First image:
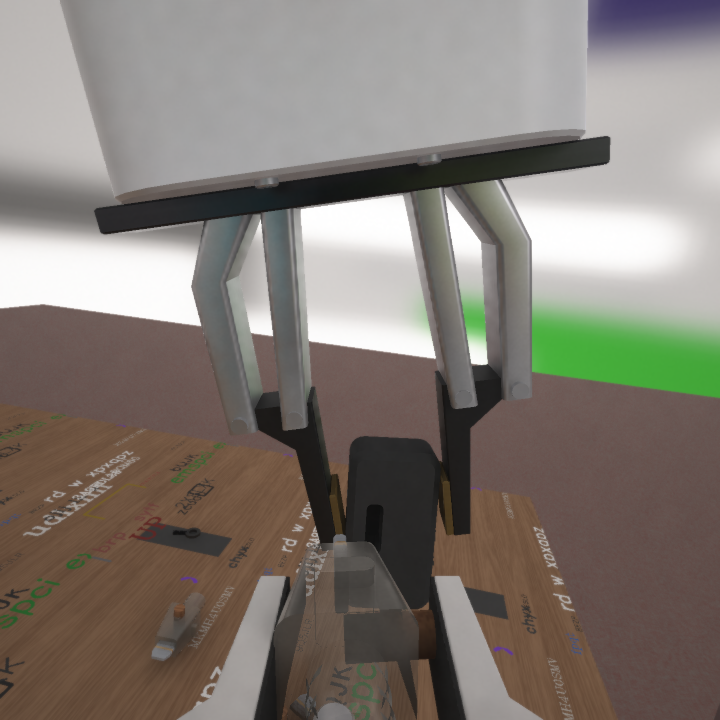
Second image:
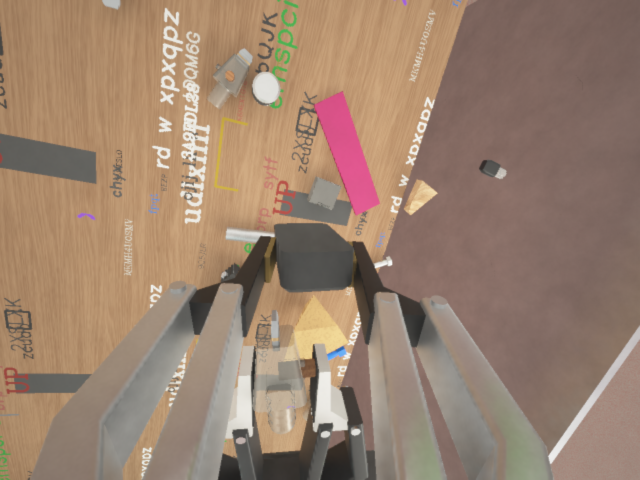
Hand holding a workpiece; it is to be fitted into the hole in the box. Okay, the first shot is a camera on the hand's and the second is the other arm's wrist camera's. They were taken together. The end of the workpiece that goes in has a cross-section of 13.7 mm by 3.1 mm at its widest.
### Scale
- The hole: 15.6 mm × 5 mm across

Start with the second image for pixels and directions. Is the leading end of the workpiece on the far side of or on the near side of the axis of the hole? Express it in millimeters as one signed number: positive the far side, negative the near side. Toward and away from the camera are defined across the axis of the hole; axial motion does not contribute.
-4
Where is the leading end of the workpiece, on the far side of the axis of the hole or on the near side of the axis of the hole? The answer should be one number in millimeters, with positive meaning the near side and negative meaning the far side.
+4
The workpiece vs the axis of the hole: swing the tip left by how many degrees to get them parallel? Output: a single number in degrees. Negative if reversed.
-3
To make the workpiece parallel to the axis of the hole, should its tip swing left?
no
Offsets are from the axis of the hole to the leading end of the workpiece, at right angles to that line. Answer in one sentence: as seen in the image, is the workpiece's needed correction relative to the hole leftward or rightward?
Its needed correction is rightward.
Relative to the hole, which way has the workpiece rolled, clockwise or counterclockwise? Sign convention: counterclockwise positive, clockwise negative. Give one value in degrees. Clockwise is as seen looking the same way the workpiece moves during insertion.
+3
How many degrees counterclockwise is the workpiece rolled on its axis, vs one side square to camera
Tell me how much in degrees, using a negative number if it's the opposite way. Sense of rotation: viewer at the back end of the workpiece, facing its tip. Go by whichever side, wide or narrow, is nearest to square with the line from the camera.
+3
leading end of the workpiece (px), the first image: [339, 551]
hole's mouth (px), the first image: [373, 529]
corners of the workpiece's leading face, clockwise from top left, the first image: [335, 534], [343, 534], [343, 569], [335, 569]
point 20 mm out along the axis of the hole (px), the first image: [378, 569]
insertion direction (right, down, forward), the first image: [-0.02, -0.14, 0.99]
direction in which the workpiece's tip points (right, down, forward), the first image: [-0.08, -0.14, 0.99]
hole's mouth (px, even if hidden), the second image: [296, 271]
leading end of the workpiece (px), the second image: [274, 315]
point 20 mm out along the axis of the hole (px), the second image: [295, 312]
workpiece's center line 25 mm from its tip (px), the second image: [277, 363]
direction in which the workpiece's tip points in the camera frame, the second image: [-0.03, -0.96, -0.29]
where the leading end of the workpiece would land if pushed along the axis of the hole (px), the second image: [273, 275]
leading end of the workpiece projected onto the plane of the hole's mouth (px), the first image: [340, 516]
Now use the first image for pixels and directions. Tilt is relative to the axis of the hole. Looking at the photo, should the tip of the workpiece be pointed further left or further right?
It should be pointed further right.
